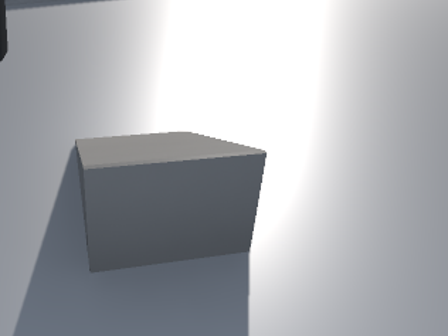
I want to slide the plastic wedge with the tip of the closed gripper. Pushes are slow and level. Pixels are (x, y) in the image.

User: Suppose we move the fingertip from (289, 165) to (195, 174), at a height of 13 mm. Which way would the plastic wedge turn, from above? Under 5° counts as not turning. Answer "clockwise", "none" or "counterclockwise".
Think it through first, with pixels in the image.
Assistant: In the image, it goes mostly left.
The center of mass is at (155, 178).
The push's line passes through the center of mass.
Pushing left, through the center of mass, slides it with almost no turn.
Answer: none
